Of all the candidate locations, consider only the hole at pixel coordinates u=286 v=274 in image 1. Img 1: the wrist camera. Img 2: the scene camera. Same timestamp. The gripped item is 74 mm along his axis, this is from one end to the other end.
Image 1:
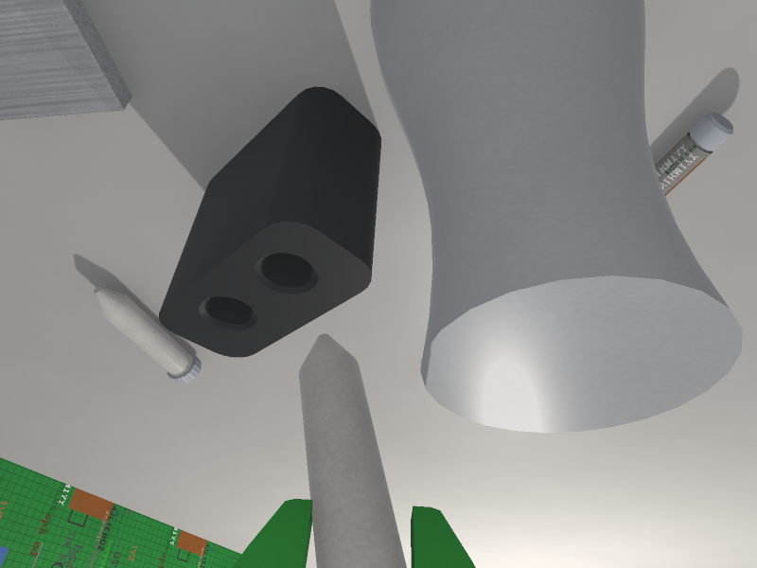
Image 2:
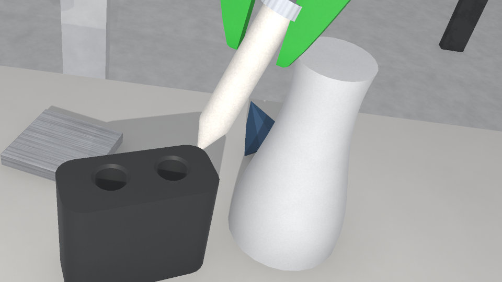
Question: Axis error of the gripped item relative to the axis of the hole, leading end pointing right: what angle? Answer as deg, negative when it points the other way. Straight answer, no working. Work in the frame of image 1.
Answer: -9
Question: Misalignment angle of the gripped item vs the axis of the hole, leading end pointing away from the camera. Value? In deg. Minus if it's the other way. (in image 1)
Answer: 21
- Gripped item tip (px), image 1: (324, 339)
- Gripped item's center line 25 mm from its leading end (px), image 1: (336, 414)
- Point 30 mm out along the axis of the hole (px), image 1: (266, 373)
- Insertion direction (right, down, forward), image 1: [0.05, -0.78, 0.63]
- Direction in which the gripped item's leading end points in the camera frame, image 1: [-0.19, -0.53, 0.82]
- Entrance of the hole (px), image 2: (172, 167)
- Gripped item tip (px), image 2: (200, 146)
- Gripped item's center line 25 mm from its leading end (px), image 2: (228, 99)
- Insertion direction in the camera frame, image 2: [-0.18, 0.76, 0.62]
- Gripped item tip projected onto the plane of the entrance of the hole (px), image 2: (195, 178)
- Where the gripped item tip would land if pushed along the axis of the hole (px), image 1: (332, 278)
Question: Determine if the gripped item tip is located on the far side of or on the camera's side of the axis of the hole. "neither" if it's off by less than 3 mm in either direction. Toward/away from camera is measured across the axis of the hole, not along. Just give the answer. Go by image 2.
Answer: Camera's side
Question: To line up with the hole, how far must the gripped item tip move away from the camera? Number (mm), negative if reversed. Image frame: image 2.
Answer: 5.2
